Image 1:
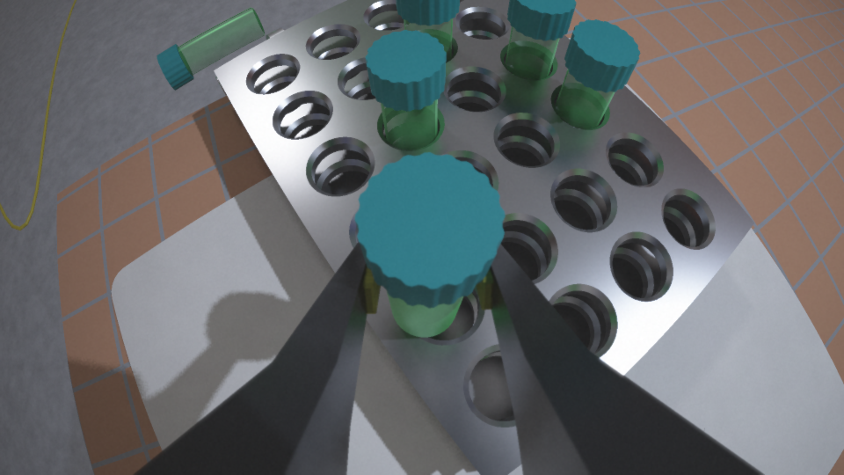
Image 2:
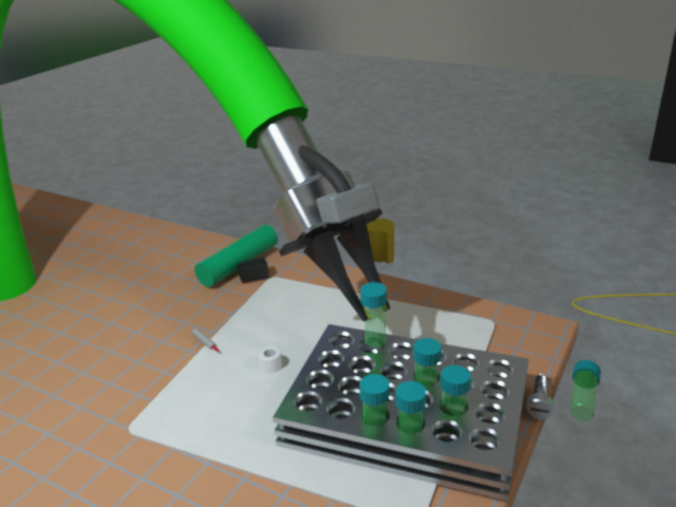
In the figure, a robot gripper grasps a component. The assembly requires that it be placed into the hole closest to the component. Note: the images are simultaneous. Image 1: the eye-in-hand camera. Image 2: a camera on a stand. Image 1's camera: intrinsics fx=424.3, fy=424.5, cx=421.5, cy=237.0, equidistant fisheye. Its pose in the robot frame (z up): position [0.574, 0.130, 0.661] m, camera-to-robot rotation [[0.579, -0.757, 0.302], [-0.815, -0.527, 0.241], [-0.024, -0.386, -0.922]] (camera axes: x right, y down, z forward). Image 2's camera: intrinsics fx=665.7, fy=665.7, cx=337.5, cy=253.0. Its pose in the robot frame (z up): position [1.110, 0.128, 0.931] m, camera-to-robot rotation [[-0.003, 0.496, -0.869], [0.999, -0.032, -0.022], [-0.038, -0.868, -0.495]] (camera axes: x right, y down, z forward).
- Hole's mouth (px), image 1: x=444, y=304
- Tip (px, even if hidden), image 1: x=424, y=305
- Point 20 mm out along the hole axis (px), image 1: x=446, y=285
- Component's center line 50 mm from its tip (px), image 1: x=428, y=241
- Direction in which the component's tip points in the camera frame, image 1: [-0.01, 0.39, 0.92]
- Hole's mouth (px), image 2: x=371, y=345
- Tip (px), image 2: x=375, y=342
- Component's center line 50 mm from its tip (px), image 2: x=373, y=299
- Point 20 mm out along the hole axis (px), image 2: x=371, y=328
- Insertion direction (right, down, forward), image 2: [0.04, 0.87, 0.50]
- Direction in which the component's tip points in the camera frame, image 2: [0.07, 0.86, 0.51]
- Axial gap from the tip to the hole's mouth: 0.5 mm
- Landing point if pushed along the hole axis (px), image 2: x=375, y=342
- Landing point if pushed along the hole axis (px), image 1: x=424, y=305

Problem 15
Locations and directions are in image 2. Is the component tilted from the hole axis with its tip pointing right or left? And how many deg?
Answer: Right, 1.6°

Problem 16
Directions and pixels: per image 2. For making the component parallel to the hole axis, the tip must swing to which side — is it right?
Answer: No

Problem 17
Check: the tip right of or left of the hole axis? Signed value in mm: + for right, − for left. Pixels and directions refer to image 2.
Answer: 4.4

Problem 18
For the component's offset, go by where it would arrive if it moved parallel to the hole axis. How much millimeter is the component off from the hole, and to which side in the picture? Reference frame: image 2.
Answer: 4.4 mm to the right

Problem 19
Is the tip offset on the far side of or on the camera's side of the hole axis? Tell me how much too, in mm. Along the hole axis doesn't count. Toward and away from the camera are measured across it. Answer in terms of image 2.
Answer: Far side, 3.9 mm

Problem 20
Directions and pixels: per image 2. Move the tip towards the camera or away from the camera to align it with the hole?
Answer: Towards

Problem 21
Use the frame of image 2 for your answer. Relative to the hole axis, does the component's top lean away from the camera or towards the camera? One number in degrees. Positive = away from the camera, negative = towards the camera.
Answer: -1.2

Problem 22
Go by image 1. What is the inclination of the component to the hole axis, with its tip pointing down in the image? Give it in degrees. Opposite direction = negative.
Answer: 0.0

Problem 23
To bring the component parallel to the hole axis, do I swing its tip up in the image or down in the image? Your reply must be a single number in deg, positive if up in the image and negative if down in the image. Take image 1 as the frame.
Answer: 0.0

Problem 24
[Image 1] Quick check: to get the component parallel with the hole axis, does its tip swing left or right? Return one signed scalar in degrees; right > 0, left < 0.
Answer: 2.0

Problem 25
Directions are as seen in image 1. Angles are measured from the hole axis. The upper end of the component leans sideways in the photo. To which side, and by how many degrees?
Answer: Right, 2.0°
